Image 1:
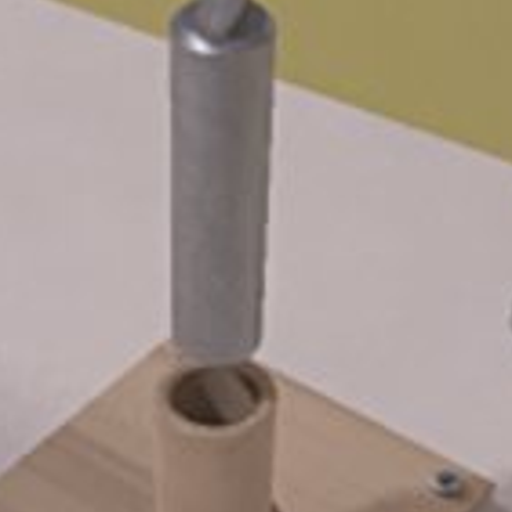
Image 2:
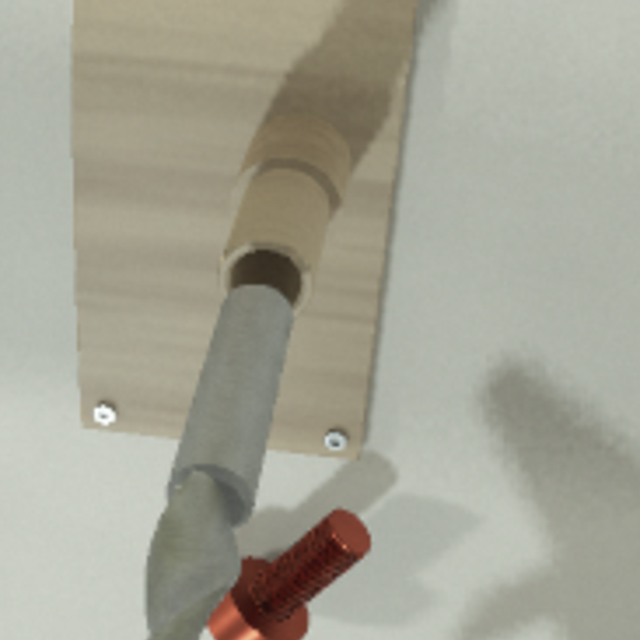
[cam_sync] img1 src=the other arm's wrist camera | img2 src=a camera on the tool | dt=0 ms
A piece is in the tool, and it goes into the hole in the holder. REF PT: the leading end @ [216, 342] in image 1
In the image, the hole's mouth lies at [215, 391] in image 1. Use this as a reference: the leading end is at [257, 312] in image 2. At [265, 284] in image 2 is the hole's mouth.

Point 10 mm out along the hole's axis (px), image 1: [217, 328]
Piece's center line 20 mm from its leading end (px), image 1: [219, 202]
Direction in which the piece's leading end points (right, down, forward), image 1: [-0.01, 0.68, 0.73]
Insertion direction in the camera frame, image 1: [-0.01, 0.68, 0.73]
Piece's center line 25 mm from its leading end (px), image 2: [230, 416]
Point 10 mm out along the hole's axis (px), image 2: [255, 319]
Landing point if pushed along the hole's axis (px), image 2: [265, 284]
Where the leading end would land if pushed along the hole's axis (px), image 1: [215, 391]
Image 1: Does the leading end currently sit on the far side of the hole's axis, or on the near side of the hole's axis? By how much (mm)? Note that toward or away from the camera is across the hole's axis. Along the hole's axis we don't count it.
0.1 mm to the near side
